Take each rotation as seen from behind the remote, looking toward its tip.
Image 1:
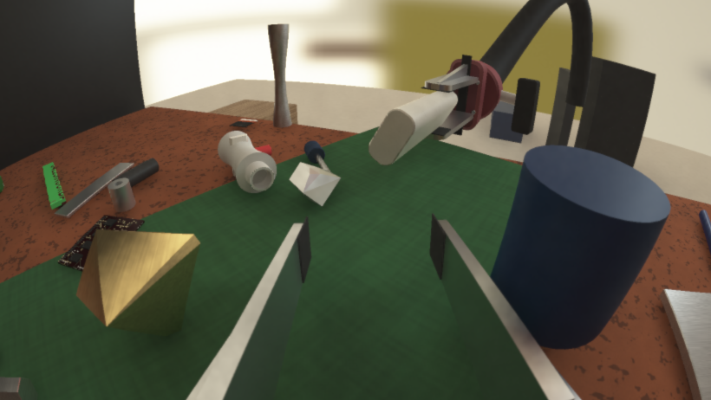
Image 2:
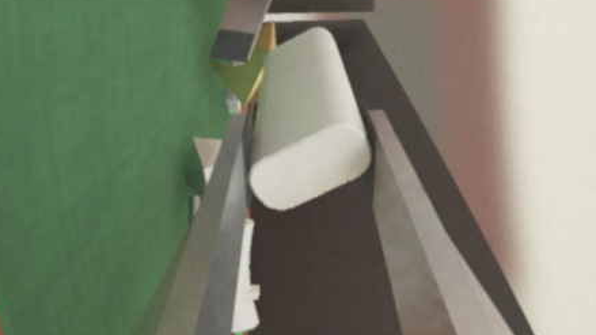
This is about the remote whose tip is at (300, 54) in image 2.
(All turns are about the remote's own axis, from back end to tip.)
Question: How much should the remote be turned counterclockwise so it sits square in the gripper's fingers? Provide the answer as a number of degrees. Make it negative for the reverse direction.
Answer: -27
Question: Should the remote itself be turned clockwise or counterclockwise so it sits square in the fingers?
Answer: Clockwise
